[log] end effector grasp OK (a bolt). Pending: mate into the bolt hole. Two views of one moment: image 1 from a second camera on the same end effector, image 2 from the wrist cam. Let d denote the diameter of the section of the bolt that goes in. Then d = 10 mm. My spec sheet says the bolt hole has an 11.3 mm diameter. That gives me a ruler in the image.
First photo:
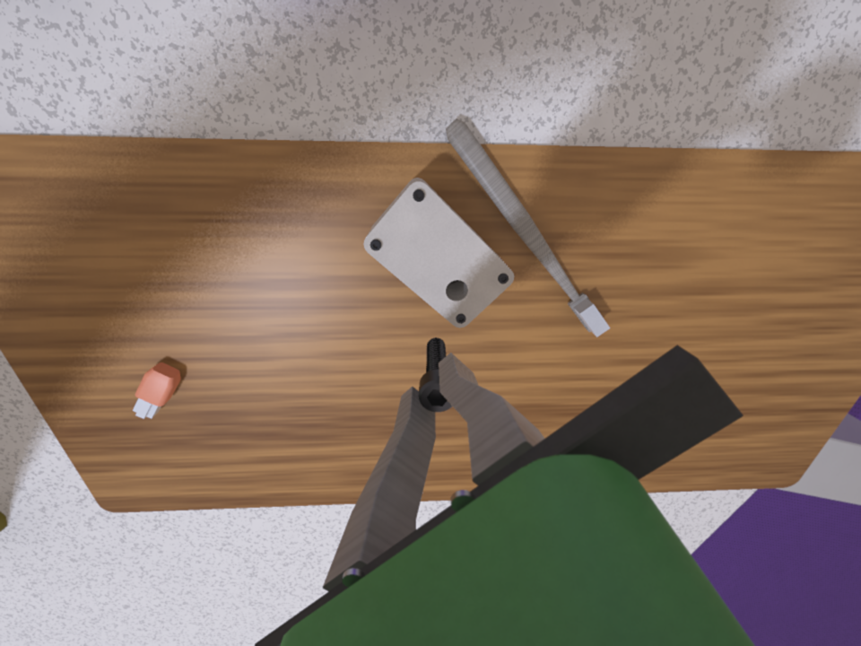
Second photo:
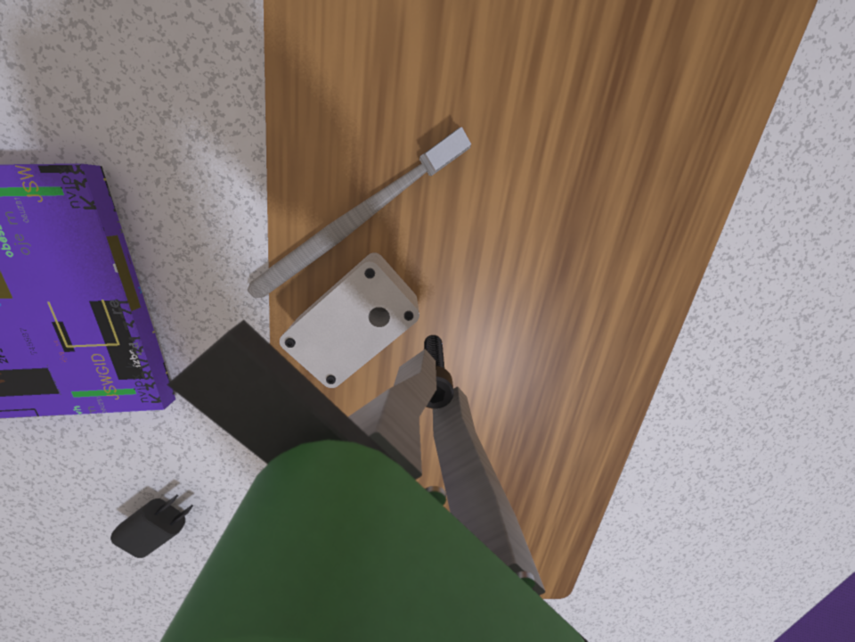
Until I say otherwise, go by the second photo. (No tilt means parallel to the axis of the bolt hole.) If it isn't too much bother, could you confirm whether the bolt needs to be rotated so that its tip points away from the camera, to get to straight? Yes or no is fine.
Yes

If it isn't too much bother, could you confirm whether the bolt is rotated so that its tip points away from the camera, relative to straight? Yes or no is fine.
No

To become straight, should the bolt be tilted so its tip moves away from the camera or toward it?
It should be tilted so its tip moves away from the camera.

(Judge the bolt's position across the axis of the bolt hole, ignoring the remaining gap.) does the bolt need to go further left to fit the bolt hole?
yes

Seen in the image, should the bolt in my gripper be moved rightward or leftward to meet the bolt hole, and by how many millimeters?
Leftward, 28 mm

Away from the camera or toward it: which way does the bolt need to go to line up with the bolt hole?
toward

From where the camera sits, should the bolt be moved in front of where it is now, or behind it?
in front

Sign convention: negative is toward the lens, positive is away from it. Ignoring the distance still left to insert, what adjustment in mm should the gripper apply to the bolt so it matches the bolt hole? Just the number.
-14

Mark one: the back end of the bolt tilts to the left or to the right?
left
